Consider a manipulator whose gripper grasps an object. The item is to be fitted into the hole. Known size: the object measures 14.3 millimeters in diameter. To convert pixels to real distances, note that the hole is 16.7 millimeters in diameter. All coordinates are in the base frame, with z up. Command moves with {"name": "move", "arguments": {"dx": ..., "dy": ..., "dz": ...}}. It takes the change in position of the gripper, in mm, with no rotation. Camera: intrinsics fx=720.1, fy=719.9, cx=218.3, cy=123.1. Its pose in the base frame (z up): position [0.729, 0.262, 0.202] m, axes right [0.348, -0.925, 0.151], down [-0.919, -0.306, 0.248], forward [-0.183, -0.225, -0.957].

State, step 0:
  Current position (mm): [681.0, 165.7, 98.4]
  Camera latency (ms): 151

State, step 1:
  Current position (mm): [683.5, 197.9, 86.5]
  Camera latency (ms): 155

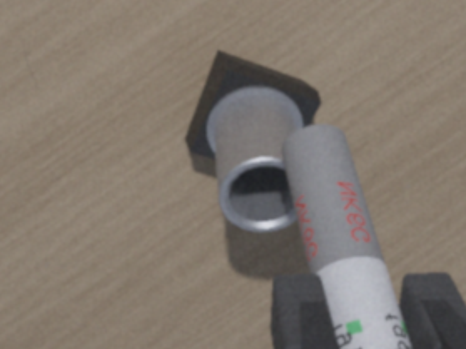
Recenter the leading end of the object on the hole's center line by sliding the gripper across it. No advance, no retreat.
{"name": "move", "arguments": {"dx": -18.5, "dy": 2.6, "dz": -6.2}}
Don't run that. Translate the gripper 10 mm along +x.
{"name": "move", "arguments": {"dx": 10.0, "dy": 0.0, "dz": 0.0}}
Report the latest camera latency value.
155 ms
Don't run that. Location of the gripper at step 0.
[681.0, 165.7, 98.4]
